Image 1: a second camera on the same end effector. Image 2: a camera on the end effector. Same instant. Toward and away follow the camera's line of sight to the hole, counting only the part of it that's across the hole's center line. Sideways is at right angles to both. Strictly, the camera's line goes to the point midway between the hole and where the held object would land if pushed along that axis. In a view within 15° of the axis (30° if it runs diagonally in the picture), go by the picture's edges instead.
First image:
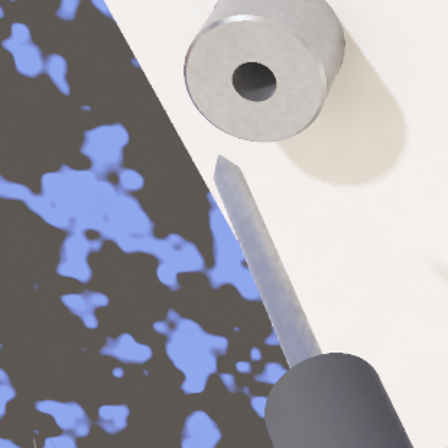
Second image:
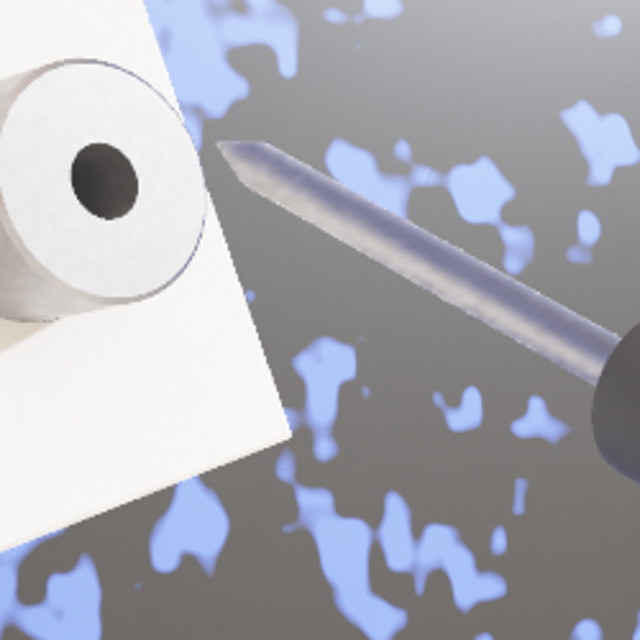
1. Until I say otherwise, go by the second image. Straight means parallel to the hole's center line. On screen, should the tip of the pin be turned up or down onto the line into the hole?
down

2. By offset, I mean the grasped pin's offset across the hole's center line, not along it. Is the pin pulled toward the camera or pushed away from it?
pulled

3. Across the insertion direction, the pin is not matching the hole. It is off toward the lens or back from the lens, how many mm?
Toward the lens, 0.9 mm.

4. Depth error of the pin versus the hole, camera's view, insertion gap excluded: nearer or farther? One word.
nearer
